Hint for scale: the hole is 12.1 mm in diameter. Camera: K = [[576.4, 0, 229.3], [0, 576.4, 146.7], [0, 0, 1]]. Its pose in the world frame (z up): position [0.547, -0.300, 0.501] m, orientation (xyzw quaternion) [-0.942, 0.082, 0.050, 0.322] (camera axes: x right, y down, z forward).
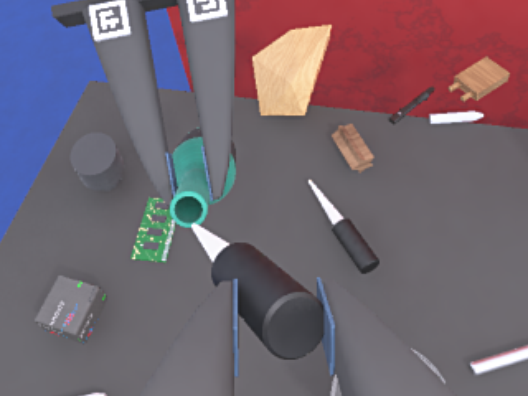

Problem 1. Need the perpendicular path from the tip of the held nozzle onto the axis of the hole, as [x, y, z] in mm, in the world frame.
[-1.8, 4.0, 4.1]
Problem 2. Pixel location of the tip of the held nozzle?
(194, 226)
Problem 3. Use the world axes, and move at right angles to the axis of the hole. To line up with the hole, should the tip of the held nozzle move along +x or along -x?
-x
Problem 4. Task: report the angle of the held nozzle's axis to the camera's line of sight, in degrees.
21.9
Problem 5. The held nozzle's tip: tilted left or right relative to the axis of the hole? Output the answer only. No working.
left
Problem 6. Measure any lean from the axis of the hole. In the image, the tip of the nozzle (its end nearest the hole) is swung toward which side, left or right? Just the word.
left
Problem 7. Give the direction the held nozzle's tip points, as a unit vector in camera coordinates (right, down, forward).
[-0.32, -0.13, 0.94]
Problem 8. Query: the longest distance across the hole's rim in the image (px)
28
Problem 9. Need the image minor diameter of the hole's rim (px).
27
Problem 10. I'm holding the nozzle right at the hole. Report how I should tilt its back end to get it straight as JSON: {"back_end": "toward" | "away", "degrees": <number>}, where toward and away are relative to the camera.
{"back_end": "away", "degrees": 6.1}
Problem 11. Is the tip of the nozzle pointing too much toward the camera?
No
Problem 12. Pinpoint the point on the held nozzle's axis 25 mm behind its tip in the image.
(211, 243)
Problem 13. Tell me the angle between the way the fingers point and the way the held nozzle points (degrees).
20.2
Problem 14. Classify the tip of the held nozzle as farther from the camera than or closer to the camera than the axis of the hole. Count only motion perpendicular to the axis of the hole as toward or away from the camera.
farther
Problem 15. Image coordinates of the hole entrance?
(188, 209)
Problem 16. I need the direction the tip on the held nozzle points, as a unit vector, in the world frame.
[-0.33, 0.72, -0.61]
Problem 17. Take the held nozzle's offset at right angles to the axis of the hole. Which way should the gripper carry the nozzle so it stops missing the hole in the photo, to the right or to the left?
It should carry it to the left.
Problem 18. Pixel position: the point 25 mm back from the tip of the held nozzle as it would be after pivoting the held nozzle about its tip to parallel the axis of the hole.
(188, 244)
